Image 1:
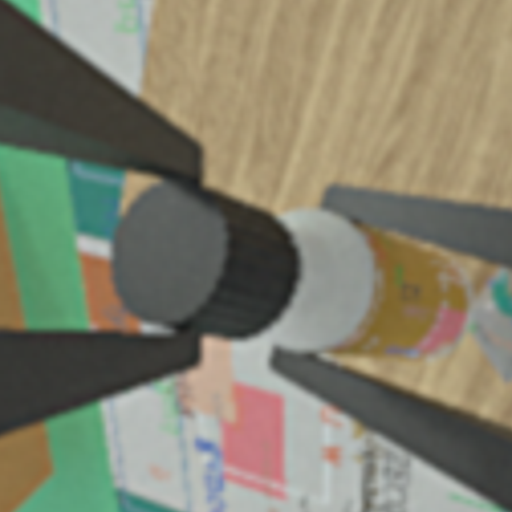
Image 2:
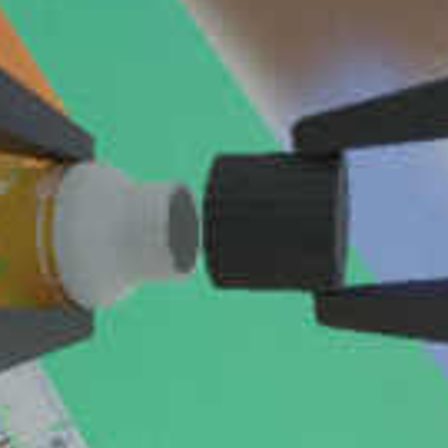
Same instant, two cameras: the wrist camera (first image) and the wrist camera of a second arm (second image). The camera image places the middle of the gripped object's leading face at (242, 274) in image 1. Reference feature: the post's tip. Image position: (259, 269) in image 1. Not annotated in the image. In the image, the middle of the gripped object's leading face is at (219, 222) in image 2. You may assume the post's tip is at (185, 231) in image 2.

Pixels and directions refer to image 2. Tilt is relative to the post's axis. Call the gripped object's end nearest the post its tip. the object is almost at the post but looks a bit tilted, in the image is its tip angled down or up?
its tip is angled up.

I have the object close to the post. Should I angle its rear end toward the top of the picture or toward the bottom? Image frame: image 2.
Top

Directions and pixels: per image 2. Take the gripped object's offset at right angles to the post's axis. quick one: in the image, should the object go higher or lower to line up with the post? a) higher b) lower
b

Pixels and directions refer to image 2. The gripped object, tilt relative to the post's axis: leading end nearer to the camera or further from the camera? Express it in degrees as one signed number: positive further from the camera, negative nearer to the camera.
-4.4

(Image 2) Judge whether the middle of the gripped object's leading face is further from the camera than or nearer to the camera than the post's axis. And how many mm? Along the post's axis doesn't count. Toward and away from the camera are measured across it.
1.1 mm nearer

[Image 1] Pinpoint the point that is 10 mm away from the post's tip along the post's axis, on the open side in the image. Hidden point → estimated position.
(235, 264)

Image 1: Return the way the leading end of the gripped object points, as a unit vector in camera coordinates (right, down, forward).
[0.58, 0.14, 0.80]

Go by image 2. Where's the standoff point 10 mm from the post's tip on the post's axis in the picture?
(229, 229)

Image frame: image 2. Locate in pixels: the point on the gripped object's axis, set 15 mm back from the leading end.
(291, 222)

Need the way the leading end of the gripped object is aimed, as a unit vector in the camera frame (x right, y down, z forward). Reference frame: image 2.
[-0.93, -0.04, 0.36]

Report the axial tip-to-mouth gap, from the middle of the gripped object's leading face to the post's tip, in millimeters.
8.3

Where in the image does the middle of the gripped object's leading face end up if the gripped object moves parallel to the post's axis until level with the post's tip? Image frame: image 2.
(182, 224)

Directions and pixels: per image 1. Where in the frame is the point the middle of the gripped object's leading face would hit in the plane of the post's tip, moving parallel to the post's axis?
(262, 278)

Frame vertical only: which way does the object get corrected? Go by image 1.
Toward the top

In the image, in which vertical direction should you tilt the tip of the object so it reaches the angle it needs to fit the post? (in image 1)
Up
